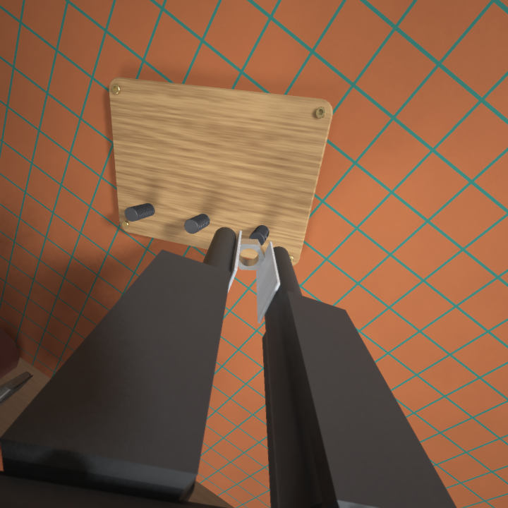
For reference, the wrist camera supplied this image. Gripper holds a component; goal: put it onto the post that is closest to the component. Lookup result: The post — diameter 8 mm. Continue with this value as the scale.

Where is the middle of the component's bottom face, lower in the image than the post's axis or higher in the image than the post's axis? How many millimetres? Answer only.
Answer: Lower, 3.8 mm
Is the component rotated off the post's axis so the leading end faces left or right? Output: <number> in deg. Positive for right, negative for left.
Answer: -13
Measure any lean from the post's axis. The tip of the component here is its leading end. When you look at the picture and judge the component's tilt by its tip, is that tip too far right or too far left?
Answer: The tip is too far left.
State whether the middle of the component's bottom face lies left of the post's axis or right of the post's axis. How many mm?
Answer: Left, 2.3 mm
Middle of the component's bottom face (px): (249, 251)
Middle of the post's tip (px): (256, 240)
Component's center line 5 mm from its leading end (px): (248, 255)
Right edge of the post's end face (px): (264, 240)
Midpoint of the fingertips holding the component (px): (249, 252)
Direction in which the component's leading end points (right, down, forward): [-0.01, -0.42, 0.91]
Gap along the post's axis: 6.2 mm
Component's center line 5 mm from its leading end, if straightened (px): (246, 254)
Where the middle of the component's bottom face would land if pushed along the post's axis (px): (251, 247)
